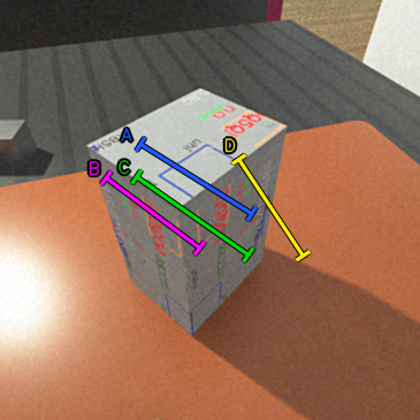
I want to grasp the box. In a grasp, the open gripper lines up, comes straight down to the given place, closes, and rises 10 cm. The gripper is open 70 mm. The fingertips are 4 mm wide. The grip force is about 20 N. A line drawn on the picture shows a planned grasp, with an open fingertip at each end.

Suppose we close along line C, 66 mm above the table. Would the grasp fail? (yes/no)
no
